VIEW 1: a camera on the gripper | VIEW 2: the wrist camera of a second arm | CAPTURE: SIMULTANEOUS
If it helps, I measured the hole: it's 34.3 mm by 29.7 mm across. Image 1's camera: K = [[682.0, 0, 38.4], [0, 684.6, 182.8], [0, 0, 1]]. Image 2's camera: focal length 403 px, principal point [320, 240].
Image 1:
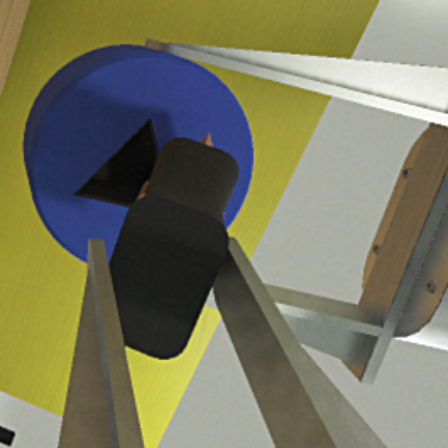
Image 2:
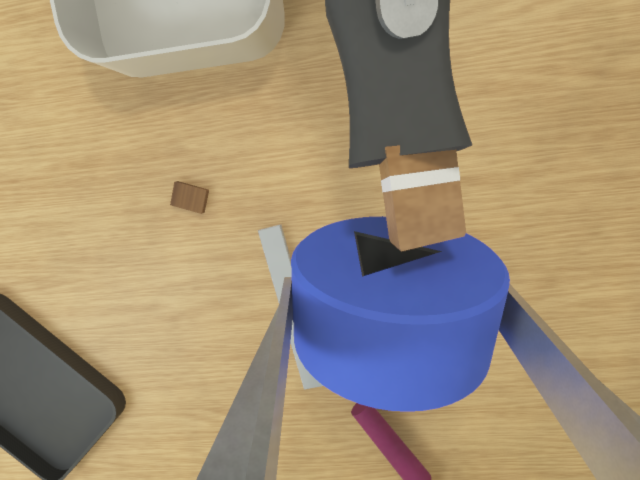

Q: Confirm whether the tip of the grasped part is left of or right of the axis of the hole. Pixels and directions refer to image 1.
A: Right
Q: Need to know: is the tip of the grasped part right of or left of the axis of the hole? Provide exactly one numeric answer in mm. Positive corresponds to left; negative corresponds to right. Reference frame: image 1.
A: -17.7
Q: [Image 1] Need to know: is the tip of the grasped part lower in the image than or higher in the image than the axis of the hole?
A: Higher
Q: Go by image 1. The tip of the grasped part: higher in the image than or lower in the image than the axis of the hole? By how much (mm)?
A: Higher, 3.4 mm
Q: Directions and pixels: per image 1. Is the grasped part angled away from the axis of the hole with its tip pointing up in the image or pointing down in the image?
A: Up
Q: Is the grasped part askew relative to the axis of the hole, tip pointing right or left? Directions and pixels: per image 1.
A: Right
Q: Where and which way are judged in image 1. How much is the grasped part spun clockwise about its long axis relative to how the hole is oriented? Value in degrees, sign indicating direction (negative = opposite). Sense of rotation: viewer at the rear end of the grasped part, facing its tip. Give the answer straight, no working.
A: +2
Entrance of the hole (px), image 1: [132, 177]
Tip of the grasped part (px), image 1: [192, 175]
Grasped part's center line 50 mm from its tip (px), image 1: [173, 231]
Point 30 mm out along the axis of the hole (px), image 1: [153, 202]
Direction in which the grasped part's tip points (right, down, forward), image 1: [0.31, -0.31, 0.90]
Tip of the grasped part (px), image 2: [418, 243]
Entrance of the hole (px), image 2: [385, 251]
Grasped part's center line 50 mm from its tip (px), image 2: [398, 91]
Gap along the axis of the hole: 11.6 mm
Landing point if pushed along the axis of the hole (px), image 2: [414, 272]
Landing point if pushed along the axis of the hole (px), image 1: [183, 166]
